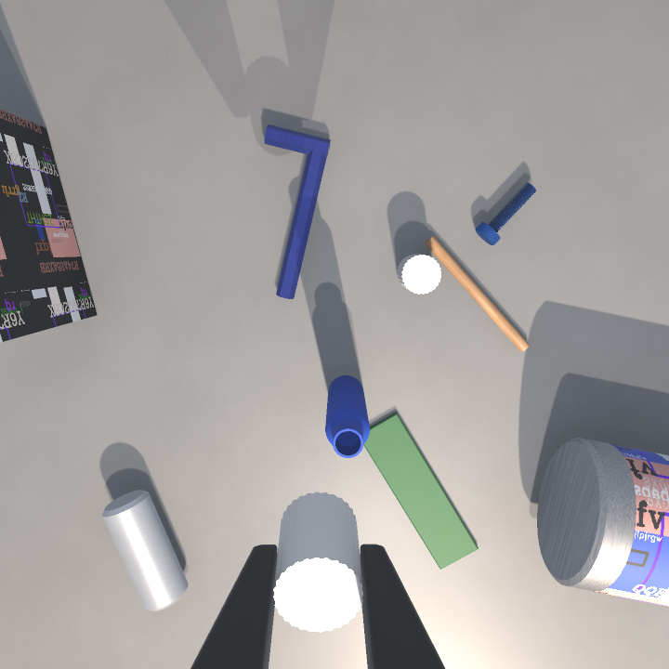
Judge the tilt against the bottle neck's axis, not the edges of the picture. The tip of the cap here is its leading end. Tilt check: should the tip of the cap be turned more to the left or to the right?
right

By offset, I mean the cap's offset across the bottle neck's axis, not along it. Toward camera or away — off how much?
7.7 mm toward the camera.

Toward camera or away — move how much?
7.7 mm away from the camera.

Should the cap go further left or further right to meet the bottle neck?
right

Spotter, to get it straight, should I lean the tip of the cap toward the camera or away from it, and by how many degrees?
Away from the camera, 8°

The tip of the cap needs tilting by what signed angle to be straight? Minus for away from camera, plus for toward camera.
-8°
